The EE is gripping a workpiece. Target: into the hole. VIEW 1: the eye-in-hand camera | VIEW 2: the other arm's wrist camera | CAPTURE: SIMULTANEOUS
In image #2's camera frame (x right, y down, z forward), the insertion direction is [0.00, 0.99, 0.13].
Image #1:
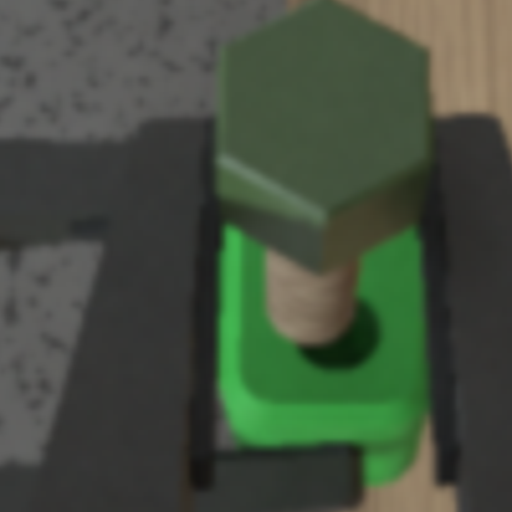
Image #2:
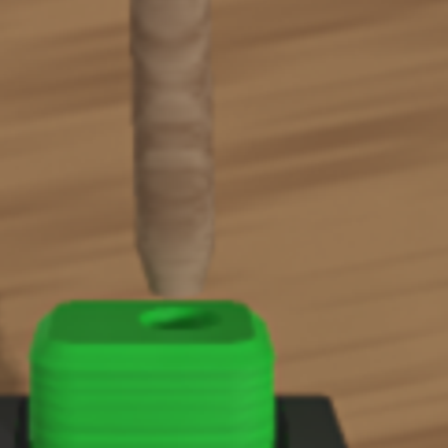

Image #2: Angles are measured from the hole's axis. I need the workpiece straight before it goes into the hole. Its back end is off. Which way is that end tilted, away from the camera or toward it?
Away from the camera.

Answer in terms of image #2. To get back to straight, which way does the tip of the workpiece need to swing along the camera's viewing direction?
Away from the camera

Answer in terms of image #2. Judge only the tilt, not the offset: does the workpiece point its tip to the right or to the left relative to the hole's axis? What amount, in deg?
Right, 1°

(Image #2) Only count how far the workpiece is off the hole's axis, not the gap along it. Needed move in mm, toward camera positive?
-2.7 mm

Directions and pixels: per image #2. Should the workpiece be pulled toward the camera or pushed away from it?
pushed
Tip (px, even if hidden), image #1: (309, 314)
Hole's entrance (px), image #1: (337, 328)
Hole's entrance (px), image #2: (180, 318)
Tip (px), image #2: (176, 291)
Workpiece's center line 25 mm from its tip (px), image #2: (171, 54)
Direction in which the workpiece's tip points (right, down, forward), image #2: [0.02, 0.99, 0.10]
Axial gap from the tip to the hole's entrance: 3.7 mm
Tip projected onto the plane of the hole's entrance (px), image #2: (176, 325)
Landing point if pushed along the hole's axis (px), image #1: (310, 323)

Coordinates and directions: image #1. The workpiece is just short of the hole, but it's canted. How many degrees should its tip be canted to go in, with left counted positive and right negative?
-2°

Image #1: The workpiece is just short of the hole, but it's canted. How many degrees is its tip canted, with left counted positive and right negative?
+2°
